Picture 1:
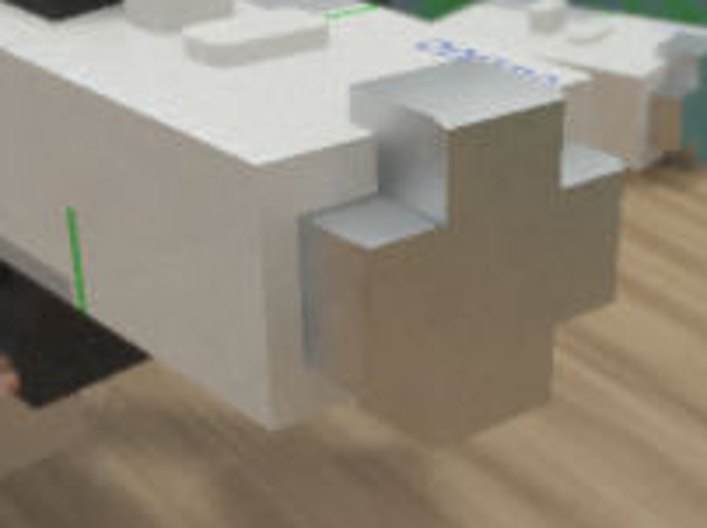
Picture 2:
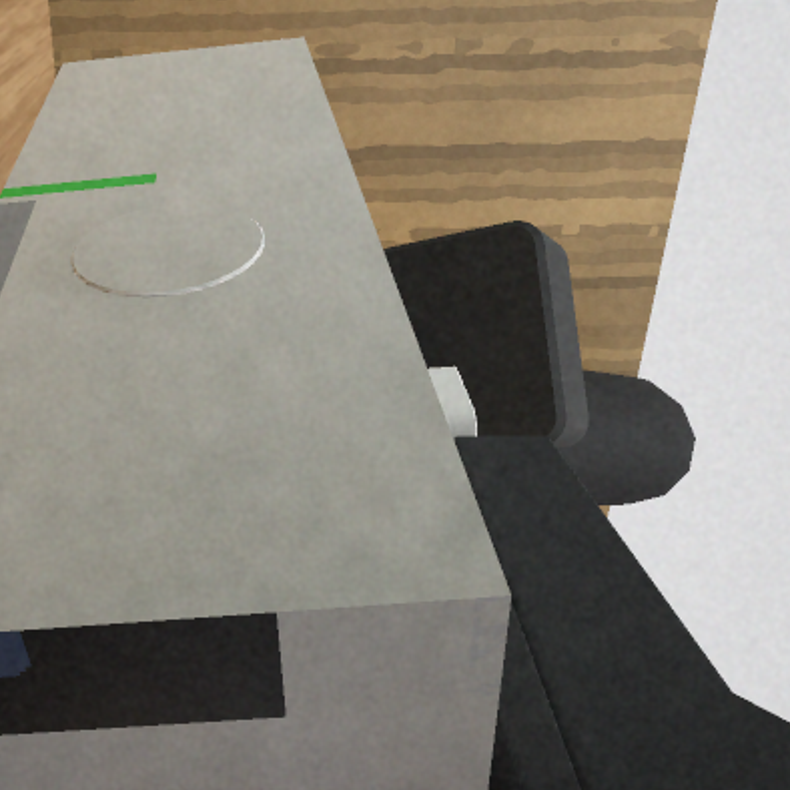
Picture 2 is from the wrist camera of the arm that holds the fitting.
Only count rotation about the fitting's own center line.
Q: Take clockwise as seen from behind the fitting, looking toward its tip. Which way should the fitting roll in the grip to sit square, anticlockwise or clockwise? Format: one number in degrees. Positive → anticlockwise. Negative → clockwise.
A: -6
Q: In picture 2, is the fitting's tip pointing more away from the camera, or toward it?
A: away
